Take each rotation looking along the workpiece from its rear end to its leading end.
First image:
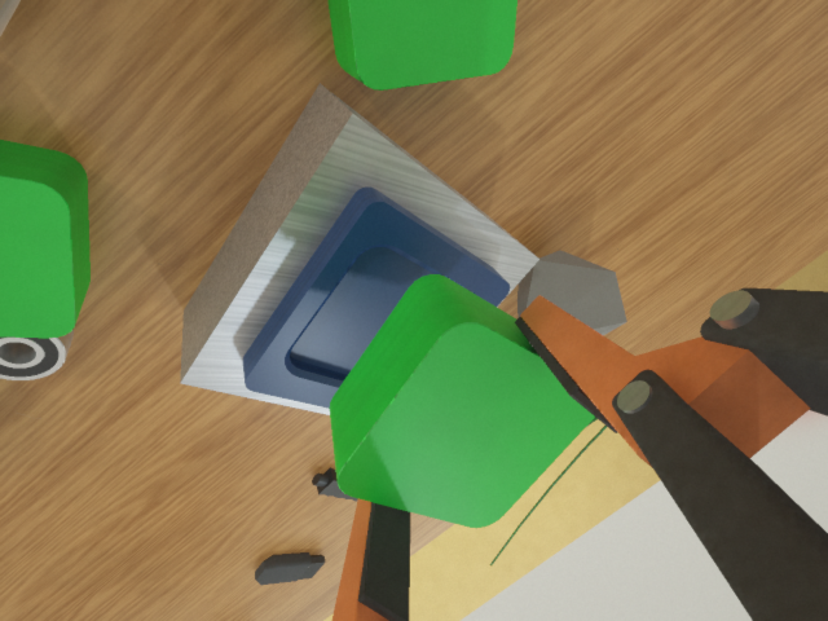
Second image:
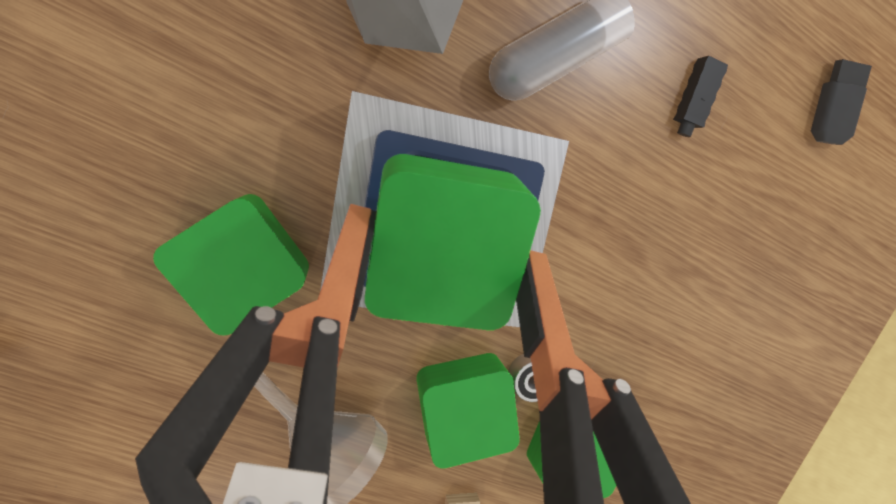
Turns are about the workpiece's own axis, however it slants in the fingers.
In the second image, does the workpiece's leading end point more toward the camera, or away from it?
Away
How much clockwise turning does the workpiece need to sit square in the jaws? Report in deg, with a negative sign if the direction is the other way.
+6
